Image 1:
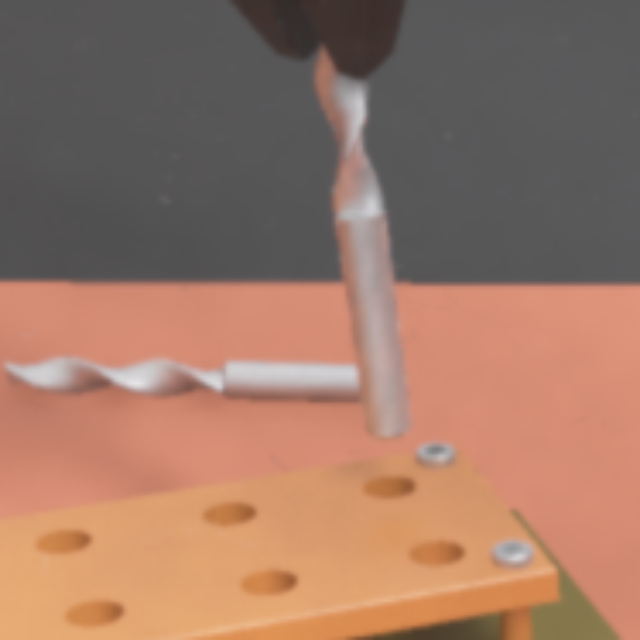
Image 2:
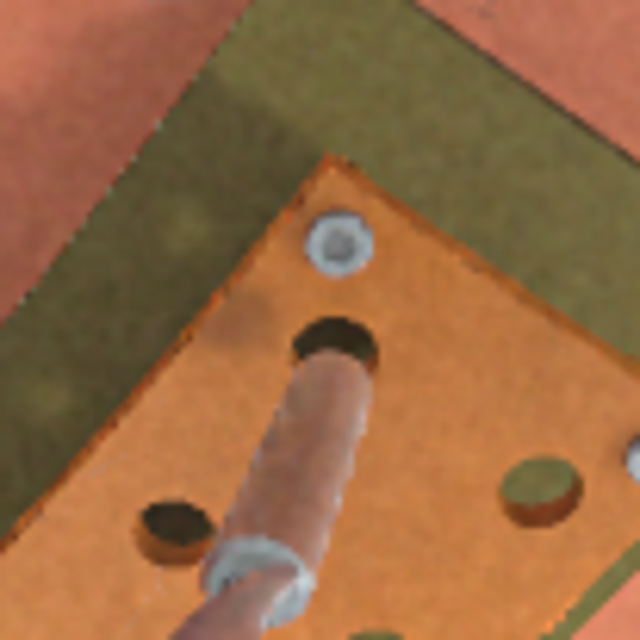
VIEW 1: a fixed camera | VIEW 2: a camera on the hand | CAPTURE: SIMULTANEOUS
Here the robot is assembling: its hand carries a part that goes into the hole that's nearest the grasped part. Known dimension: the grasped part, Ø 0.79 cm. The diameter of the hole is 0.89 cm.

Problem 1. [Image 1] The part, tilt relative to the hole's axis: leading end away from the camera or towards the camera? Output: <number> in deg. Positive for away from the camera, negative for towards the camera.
-5
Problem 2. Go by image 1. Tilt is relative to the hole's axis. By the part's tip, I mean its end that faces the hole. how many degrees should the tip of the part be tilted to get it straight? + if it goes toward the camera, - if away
-5°
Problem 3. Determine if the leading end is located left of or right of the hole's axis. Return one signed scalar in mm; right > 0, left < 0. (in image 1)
0.6
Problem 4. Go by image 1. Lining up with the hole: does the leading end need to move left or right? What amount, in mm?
0.6 mm left
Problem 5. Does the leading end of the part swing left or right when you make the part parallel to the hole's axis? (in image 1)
left
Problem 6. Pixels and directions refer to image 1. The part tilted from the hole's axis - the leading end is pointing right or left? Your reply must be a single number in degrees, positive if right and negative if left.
4
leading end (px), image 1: (390, 433)
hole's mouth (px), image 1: (389, 487)
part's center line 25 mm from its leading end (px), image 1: (369, 285)
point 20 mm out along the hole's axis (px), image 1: (382, 374)
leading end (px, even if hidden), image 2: (332, 387)
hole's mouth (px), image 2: (334, 357)
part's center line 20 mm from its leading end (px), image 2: (296, 480)
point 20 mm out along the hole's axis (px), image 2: (327, 446)
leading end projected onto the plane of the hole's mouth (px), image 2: (334, 348)
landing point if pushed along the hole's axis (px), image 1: (393, 485)
